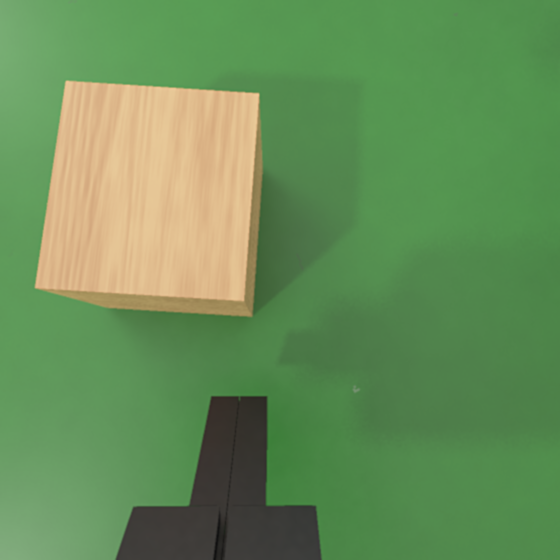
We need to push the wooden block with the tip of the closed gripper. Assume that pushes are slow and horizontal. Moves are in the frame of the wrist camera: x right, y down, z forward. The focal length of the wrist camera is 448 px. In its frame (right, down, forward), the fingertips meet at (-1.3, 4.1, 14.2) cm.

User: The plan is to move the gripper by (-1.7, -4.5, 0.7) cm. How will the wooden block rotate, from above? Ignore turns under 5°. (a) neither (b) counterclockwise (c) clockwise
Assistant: a
